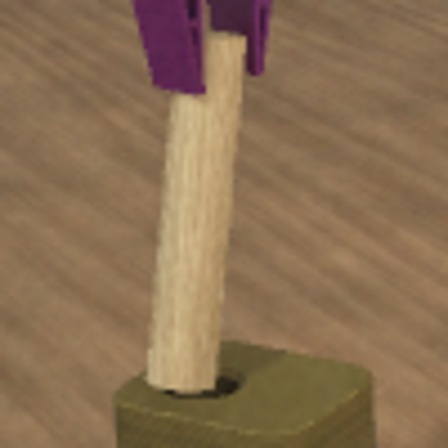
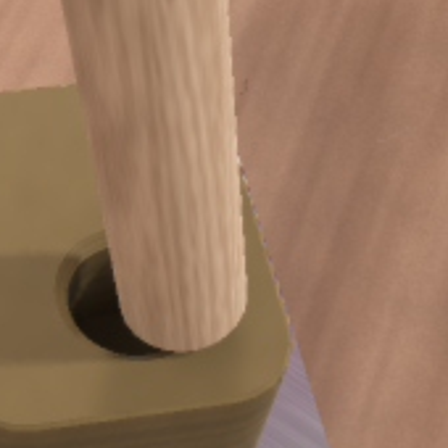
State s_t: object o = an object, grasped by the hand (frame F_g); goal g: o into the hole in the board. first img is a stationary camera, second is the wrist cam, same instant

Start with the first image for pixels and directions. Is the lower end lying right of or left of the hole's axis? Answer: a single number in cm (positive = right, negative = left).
-0.55

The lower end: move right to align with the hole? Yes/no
yes

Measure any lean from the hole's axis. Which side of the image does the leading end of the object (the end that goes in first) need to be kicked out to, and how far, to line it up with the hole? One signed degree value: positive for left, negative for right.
-8°

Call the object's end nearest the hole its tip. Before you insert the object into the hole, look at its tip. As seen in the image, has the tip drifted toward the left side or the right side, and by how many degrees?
The left side, 8 degrees

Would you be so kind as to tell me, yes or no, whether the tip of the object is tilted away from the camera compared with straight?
No

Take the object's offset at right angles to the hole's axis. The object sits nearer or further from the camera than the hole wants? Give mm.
Nearer, 3.4 mm.
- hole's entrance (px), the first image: (204, 382)
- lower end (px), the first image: (180, 382)
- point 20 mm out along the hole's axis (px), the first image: (199, 304)
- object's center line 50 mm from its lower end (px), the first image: (199, 176)
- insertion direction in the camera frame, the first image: [0.04, 0.97, 0.24]
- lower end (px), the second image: (182, 296)
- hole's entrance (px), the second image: (132, 292)
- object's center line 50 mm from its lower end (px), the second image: (151, 54)
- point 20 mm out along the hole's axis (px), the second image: (150, 207)
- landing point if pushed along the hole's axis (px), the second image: (180, 303)
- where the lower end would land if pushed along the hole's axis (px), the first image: (181, 389)

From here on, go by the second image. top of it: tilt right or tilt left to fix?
right

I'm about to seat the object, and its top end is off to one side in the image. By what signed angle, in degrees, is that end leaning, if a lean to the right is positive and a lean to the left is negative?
-11°
